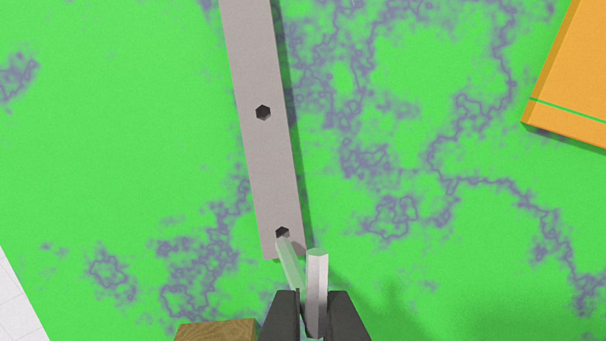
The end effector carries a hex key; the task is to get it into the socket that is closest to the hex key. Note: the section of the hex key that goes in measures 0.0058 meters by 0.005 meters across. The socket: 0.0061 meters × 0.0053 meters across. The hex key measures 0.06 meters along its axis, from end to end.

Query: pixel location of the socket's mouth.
x=282, y=233
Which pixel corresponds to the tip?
x=282, y=242
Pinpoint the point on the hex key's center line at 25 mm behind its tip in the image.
x=293, y=271
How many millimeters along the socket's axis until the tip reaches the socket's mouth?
9.0 mm
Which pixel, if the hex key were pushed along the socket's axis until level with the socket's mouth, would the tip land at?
x=282, y=233
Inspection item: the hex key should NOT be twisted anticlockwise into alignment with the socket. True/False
False
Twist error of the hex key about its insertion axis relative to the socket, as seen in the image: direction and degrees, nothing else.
clockwise 9°
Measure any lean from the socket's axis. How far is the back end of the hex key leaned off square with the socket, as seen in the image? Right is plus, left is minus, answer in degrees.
10°
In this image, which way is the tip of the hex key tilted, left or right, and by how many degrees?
Left, 10 degrees
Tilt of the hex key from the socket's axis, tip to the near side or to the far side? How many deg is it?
2° to the far side
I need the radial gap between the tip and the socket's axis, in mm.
0.0
